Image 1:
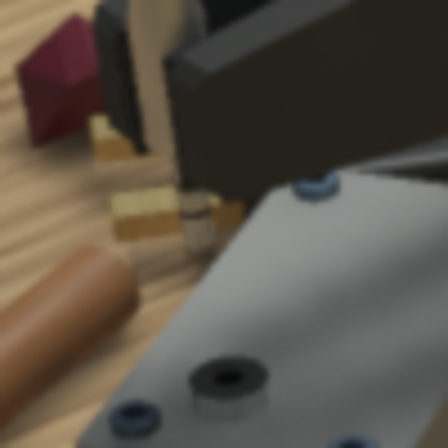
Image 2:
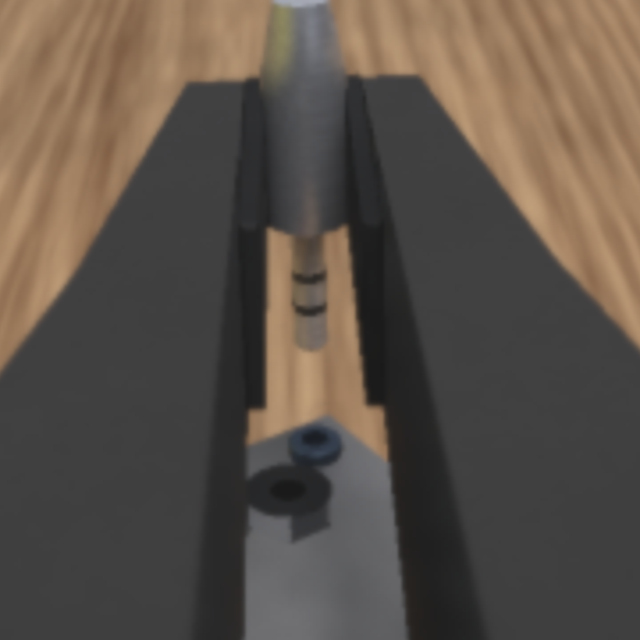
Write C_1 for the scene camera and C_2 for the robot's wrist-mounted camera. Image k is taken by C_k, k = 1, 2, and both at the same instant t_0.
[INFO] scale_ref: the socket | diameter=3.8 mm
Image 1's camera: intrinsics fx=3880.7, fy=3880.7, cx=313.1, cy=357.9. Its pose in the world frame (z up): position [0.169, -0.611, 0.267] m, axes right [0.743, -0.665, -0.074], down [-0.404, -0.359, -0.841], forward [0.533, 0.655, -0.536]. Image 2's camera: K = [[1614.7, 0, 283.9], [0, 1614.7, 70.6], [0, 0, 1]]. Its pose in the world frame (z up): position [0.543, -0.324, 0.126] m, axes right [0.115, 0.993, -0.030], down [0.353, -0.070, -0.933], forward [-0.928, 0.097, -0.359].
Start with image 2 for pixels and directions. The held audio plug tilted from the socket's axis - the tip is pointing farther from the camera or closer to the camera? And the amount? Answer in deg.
Closer, 2.7°
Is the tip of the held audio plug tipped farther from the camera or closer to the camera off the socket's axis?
Closer
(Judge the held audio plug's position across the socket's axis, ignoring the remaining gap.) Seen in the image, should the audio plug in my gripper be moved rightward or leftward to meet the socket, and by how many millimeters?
Leftward, 2.9 mm
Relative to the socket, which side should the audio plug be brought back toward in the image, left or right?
Left
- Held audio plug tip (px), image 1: (199, 242)
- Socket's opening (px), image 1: (228, 378)
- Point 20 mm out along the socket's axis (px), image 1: (213, 230)
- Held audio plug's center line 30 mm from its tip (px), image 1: (164, 14)
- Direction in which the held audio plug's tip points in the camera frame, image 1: [0.11, 0.82, 0.56]
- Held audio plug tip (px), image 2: (311, 345)
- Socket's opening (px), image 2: (287, 490)
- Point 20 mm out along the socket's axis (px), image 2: (282, 323)
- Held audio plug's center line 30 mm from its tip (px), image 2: (302, 65)
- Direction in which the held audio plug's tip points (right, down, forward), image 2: [0.03, 0.95, 0.31]
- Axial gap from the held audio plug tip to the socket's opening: 17.2 mm
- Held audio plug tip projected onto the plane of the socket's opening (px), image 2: (315, 487)
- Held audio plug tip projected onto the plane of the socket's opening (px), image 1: (212, 369)
